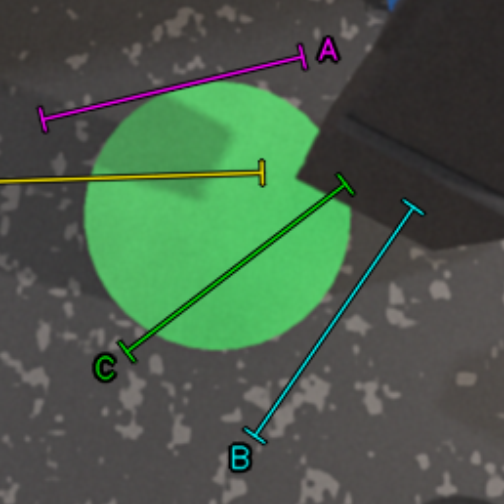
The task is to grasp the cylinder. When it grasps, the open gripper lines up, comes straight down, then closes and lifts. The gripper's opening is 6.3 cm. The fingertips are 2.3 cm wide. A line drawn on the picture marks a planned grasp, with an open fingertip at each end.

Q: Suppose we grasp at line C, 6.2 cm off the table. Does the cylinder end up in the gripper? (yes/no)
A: yes
